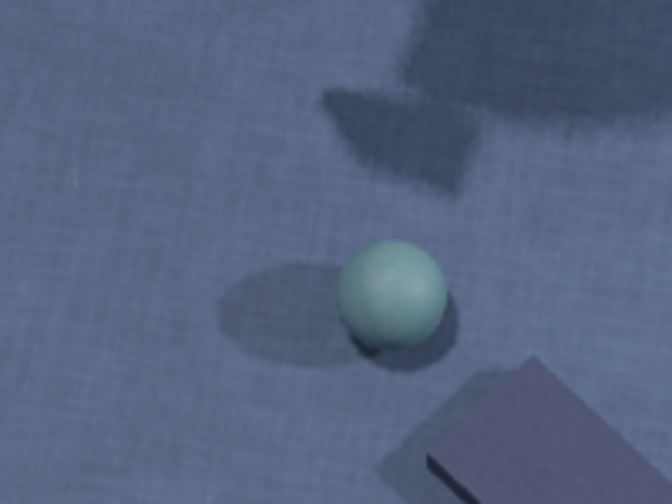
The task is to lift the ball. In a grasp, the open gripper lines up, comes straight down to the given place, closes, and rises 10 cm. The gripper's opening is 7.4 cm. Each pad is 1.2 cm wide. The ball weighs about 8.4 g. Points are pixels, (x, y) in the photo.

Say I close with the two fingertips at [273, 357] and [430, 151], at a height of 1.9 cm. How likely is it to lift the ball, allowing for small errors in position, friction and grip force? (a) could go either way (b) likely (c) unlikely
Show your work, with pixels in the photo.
Way in: clear.
The fingers overlap it by 0.8 cm from their tips.
They meet a corner or a slope.
That's too steep for friction to hold.
Answer: c
